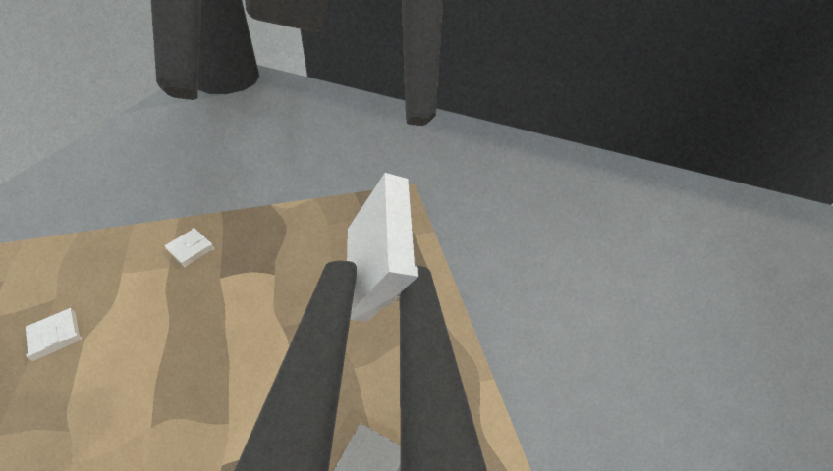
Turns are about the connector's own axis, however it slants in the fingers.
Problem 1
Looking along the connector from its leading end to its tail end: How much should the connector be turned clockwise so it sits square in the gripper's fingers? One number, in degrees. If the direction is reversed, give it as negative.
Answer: 21
